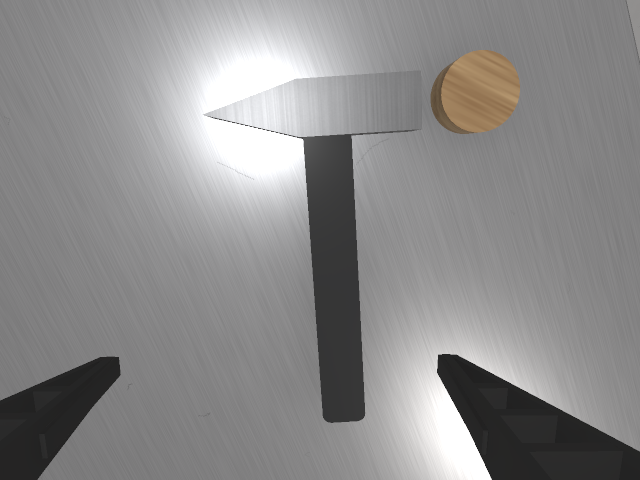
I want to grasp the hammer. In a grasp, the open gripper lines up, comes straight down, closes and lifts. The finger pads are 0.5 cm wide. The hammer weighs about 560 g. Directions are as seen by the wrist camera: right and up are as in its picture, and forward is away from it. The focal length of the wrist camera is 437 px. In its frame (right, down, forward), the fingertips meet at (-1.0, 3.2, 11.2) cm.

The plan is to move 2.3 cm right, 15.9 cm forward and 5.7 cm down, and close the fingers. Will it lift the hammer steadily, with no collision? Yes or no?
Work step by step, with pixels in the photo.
Open fingertips: (275, 384) and (405, 383)
Their height above the table: 0.4 cm
Way in: clear.
The fingers overlap it by 1.6 cm from their tips.
Width at the pads: 2.5 cm
Once gripped, the pads press on it head-on.
Weight: about 560 g
Center of mass: (332, 125), 15.4 cm horizontally from the middle of where it's gripped
That's more twist than the pads can resist.
Answer: No
